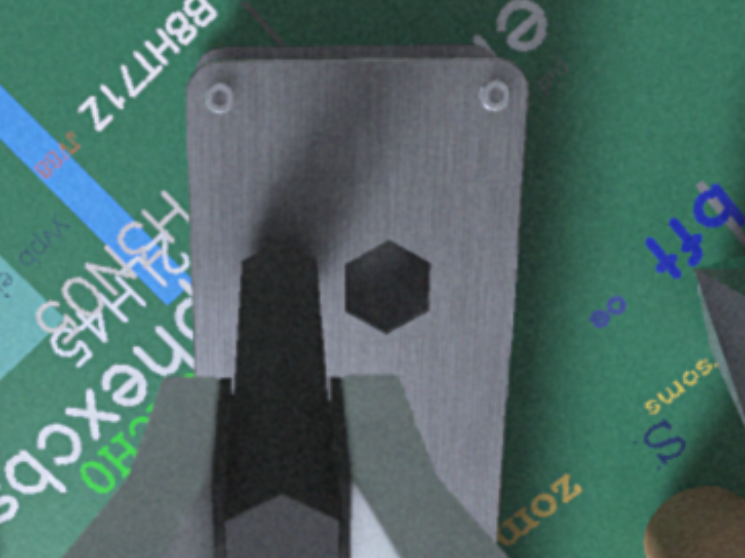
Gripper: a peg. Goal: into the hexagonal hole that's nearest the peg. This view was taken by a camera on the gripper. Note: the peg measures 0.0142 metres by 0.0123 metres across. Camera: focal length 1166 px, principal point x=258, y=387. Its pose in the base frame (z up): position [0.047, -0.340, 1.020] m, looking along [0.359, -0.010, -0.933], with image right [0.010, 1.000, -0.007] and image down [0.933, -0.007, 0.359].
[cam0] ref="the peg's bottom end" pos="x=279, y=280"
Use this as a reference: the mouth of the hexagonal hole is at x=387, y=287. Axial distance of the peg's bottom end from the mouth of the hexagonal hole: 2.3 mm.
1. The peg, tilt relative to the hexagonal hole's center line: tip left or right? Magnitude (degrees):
right, 2°
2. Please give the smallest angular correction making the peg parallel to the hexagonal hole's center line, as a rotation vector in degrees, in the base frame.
[0, -8, 0]
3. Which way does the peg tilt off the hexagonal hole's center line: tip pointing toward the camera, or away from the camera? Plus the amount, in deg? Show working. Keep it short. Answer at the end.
Tip at x=279, y=280
50 mm back along its center line: x=281, y=439
If it were straight, that would be at x=283, y=390
The difference has a component of 48.6 px away from the camera
At about 7.4 px/mm, that's 48.6 / 7.4 = 6.6 mm
Its tail end leans asin(6.6 / 50) = 8° that way, so its tip points toward the camera
Answer: toward, 8°
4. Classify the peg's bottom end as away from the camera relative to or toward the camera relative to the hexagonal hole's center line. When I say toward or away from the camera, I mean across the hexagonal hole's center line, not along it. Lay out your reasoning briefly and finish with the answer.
Tip at x=279, y=280, hexagonal hole at x=387, y=287
Gap along the axis ≈ 2.3 mm
Pushed straight in, it lands at x=279, y=276
Its miss has a component of 32.0 px toward the camera
Scale that way ≈ 5.79 px/mm
Offset = 32.0 / 5.79 = 5.5 mm
Answer: toward
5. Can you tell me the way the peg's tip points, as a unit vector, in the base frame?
[-0.14, 0.01, -0.99]
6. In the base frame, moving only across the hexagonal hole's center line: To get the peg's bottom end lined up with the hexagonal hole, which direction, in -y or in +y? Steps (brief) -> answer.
Move right ≈ 17.3 mm, along [-0.20, 0.98, 0.00]
Move away from the camera ≈ 5.5 mm, along [0.98, 0.20, 0.00]
y: 17.3 × 0.98 + 5.5 × 0.2 = 18.1 mm
Answer: +y
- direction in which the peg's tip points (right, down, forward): [0.01, -0.48, 0.88]
